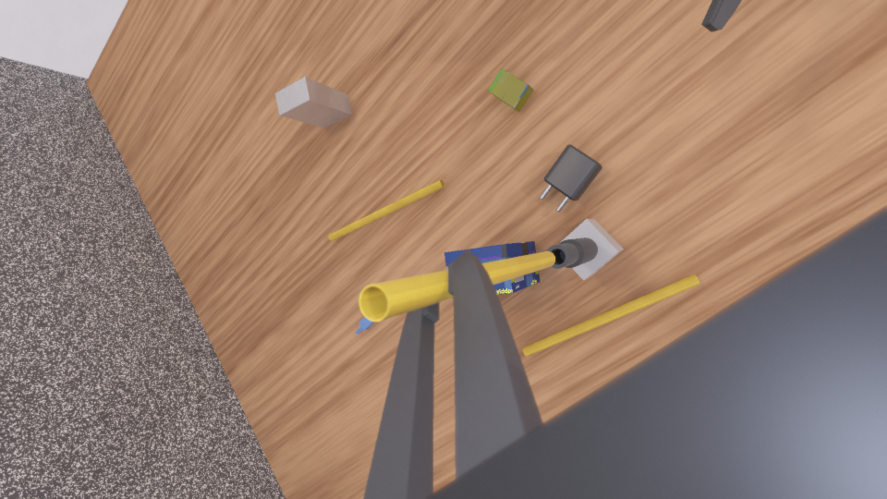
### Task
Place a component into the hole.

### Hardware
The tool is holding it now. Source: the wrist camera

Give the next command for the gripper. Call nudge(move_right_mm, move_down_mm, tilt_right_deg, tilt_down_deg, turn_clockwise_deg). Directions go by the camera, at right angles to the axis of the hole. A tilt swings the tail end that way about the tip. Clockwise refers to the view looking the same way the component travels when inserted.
nudge(0.0, 0.0, 0, 0, 0)
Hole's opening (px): [557, 256]
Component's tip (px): [547, 259]
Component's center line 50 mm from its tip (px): [520, 266]
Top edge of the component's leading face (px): [547, 251]
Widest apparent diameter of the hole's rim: 16 px
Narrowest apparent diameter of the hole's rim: 16 px
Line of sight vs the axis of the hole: 13°
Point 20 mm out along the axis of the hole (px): [549, 258]
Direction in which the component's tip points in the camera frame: [0.46, -0.04, 0.89]
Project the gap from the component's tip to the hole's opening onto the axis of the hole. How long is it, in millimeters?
Can't tell exactly when looking along the axis: probably 0 to 27 mm. A side view would help.
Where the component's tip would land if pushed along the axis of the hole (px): [557, 256]
